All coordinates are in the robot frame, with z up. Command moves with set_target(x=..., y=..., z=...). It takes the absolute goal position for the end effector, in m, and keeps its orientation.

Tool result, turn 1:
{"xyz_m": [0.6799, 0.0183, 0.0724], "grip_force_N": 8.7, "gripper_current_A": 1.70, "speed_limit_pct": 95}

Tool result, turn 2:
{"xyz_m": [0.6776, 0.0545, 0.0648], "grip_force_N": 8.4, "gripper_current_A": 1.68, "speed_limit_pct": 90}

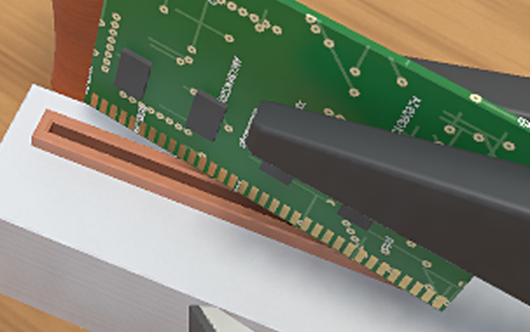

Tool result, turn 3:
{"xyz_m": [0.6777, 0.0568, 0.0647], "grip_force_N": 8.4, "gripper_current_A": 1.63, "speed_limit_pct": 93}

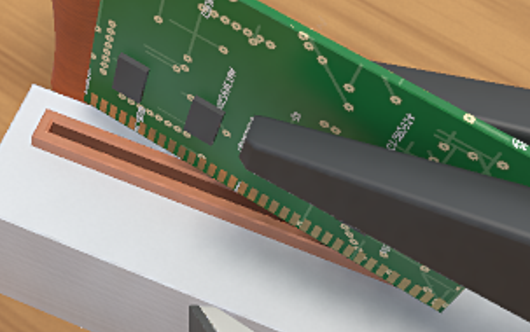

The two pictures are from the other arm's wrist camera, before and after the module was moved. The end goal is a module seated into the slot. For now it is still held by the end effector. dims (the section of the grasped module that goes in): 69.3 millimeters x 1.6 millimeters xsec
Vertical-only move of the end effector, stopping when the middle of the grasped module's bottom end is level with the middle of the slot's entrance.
set_target(x=0.6777, y=0.0568, z=0.0637)
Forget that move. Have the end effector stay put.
set_target(x=0.6777, y=0.0568, z=0.0647)
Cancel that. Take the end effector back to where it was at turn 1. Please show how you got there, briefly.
Now at [0.6777, 0.0568, 0.0647]
Move by [0.0022, -0.0385, 0.0077]
x: 0.6777 + 0.0022 = 0.6799
y: 0.0568 - 0.0385 = 0.0183
z: 0.0647 + 0.0077 = 0.0724
Answer: set_target(x=0.6799, y=0.0183, z=0.0724)
